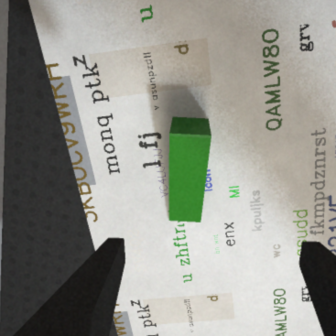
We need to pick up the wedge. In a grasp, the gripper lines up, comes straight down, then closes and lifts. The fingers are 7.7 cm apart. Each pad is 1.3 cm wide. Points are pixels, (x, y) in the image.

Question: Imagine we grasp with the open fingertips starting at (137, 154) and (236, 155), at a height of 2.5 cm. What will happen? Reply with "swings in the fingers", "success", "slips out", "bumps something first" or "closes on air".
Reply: success
